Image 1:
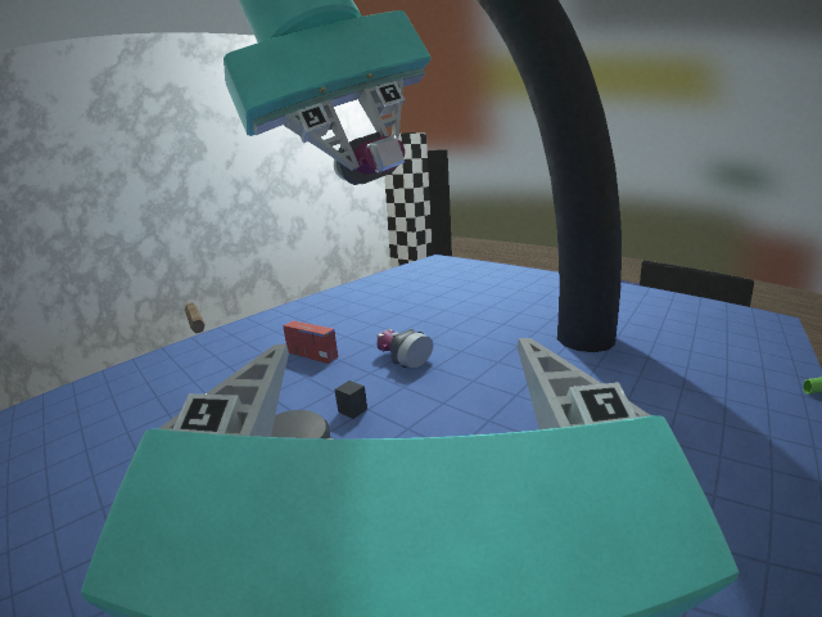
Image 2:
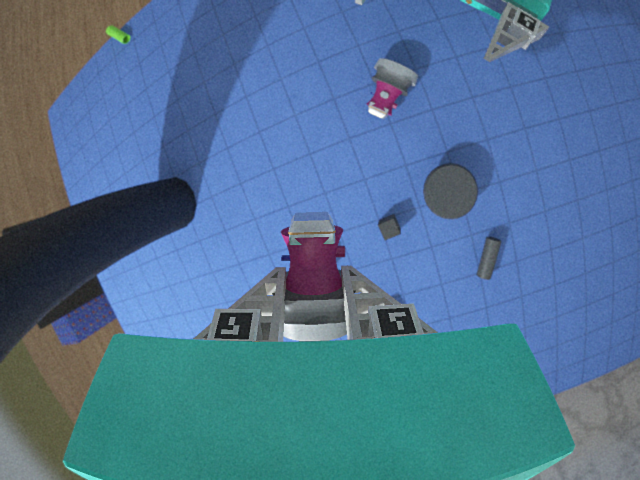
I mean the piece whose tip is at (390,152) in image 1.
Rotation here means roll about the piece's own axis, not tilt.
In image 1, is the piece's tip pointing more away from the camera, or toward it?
Toward
